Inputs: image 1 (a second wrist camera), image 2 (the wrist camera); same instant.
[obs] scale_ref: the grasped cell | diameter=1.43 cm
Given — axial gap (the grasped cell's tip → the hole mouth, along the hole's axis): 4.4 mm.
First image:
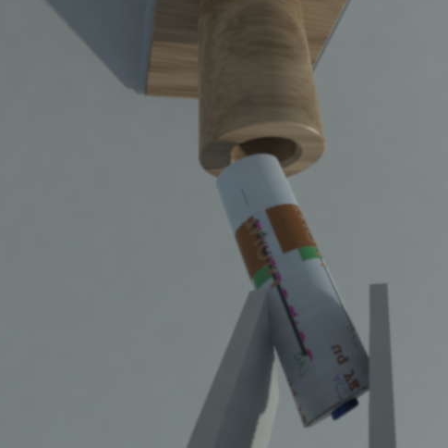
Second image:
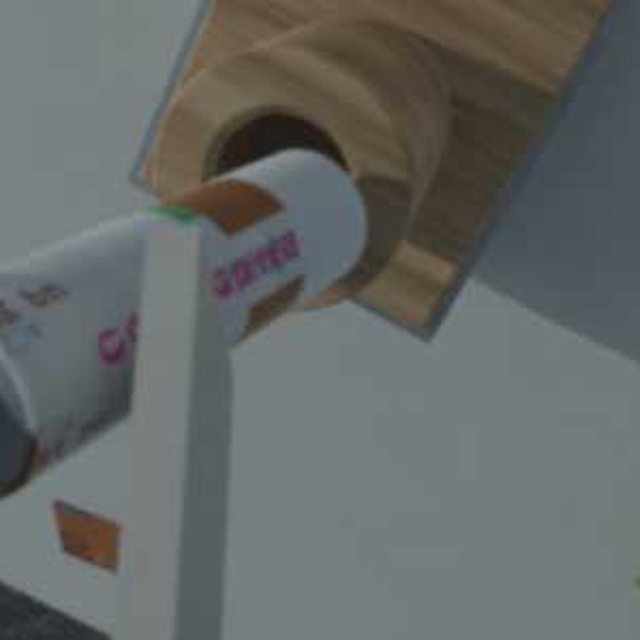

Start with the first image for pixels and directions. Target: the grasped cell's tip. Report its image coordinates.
[247, 172]

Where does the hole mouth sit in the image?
[265, 155]

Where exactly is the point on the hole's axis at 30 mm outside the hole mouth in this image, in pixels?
[277, 287]

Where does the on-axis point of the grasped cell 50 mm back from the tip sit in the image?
[343, 405]

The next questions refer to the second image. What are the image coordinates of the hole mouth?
[279, 186]

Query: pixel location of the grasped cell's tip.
[306, 217]

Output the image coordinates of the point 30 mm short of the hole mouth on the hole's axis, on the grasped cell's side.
[194, 268]

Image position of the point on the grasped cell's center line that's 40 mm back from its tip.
[50, 352]

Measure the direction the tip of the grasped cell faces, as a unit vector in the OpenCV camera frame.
[0.44, -0.35, 0.83]

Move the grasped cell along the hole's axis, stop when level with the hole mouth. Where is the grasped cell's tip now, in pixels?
[315, 207]

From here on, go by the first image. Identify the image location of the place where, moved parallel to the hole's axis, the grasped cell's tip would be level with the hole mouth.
[246, 155]

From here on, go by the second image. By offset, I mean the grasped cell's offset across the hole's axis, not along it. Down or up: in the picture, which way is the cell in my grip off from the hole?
down

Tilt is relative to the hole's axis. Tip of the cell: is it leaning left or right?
Right.

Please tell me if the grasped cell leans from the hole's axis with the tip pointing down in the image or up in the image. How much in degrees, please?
Up, 1 degree

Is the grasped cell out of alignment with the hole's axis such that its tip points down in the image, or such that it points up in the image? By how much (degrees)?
Up, 1 degree

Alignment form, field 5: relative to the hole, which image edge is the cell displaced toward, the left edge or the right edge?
Right edge
